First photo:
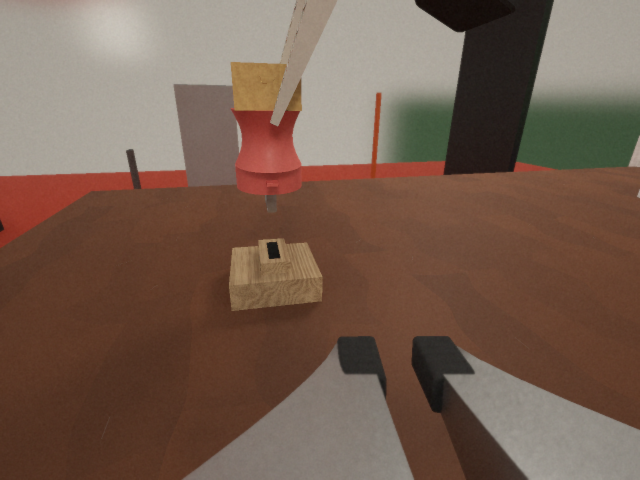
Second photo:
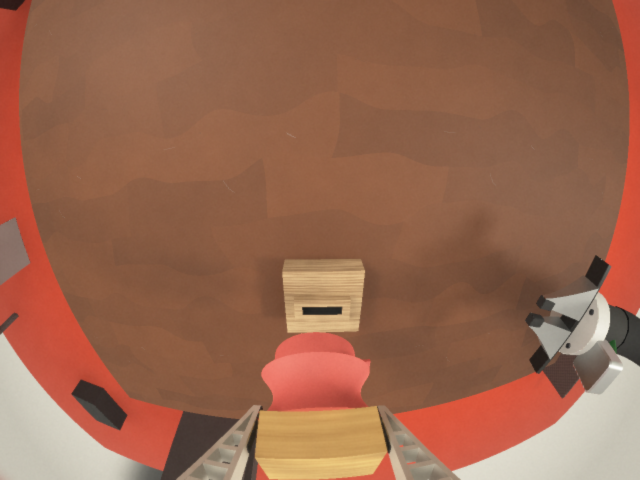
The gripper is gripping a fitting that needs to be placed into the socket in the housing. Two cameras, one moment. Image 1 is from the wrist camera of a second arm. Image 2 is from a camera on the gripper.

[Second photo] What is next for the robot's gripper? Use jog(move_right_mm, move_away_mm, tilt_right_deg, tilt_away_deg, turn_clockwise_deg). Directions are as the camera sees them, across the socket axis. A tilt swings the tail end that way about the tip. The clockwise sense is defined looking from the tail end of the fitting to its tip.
jog(5.9, 0.2, -2, 0, 0)

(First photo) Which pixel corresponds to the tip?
[270, 206]

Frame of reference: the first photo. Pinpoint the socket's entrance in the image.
[273, 249]

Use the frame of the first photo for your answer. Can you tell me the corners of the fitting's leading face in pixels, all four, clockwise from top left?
[265, 200], [273, 200], [276, 212], [267, 212]

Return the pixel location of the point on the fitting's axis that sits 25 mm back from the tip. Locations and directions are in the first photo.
[268, 168]

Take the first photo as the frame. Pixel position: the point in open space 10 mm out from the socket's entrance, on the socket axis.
[272, 236]

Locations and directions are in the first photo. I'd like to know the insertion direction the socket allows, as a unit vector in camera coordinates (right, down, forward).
[-0.01, 0.93, 0.38]

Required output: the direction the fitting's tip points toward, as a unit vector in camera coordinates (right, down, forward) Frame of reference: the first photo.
[-0.02, 0.91, 0.41]

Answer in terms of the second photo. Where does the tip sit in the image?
[314, 340]

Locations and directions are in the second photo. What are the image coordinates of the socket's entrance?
[322, 310]

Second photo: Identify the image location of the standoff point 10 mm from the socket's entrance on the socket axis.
[322, 320]

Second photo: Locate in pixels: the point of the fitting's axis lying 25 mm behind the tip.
[315, 371]

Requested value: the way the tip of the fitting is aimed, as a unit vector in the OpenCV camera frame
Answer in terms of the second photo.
[-0.05, -0.39, 0.92]

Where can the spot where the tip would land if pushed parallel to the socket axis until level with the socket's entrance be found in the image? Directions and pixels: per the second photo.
[313, 310]

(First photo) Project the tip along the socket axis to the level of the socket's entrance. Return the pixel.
[272, 246]
